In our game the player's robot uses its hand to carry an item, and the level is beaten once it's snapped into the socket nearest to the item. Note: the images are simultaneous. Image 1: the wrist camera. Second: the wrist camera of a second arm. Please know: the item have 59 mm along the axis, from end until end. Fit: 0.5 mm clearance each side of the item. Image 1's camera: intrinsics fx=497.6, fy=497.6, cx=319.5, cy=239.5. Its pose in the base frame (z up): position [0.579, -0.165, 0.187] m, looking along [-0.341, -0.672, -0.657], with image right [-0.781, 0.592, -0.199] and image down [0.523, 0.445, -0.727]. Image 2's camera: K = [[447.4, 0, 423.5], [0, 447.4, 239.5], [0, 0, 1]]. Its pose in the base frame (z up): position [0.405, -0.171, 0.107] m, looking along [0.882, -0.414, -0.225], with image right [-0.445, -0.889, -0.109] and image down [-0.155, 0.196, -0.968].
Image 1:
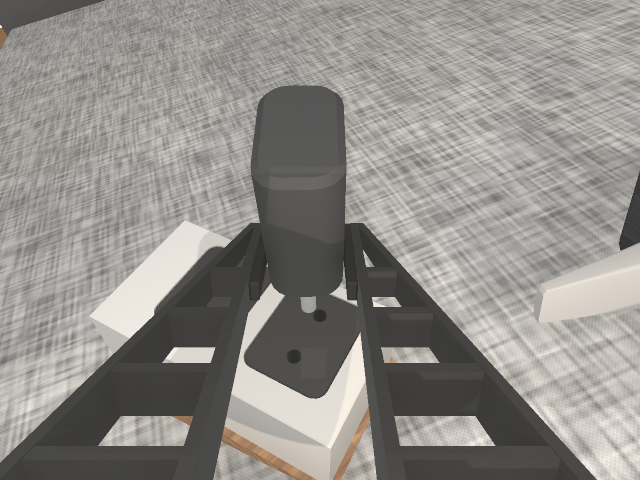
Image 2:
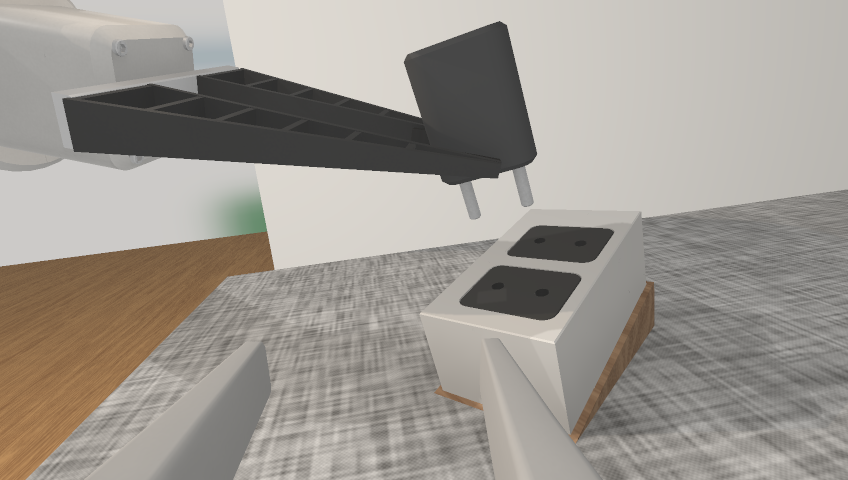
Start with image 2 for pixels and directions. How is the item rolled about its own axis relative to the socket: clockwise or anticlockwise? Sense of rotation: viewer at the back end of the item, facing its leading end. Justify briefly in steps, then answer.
Across its leading end, its midline runs from (470, 219) to (533, 203)
Matched to the socket, that would run from (474, 212) to (530, 209)
So it's rolled about 28° anticlockwise
So: anticlockwise
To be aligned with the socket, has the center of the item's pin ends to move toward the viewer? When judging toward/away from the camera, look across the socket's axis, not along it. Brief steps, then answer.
Image 2: leading end at (501, 211), socket at (519, 289)
Image 1: leading end at (309, 280), socket at (307, 335)
Let g be the gap along the axis, d the offset away from image 2's camera, and s the offset to the right in image 2
s ≈ -0.8 mm
In image 2 it looks 28.2 mm out along the axis: 0.85 g + 0.52 d = 28.2
In image 1 it looks 1.2 mm across the axis (right is positive): -1.0 d - 0.02 s = 1.2
Solving: g = 33.9 mm, d = -1.2 mm
So: no
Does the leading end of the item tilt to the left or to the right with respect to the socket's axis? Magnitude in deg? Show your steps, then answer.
Leading end at (501, 211)
50 mm back along its center line: (461, 69)
If it were straight, that would be at (472, 66)
The difference has a component of 11.0 px to the left
At about 3.21 px/mm, that's 11.0 / 3.21 = 3.4 mm
Its back end leans asin(3.4 / 50) = 4° that way, so its leading end points to the right
So: 4° right
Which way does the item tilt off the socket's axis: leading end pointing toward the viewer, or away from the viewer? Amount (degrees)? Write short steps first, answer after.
If it were straight, the item would be seen about 69° from end-on
It's seen about 70° from end-on
Its back end leans 70 - 69 = 1° away from the viewer, so its leading end points toward the viewer
So: 1° toward
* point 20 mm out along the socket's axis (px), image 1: (306, 303)
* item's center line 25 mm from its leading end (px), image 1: (305, 229)
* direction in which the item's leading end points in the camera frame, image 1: [0.02, 0.61, 0.79]
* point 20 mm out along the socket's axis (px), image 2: (510, 243)
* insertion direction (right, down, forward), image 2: [0.25, 0.89, 0.39]
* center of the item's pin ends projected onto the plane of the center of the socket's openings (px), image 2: (517, 291)
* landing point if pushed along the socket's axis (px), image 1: (310, 337)
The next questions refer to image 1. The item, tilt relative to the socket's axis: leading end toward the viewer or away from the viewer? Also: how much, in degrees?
4° away
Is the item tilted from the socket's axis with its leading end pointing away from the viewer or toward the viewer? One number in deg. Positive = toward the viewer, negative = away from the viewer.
-4
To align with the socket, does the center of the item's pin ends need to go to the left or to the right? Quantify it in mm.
1.2 mm left
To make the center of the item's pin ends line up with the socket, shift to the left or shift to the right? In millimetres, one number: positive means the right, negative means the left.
-1.2
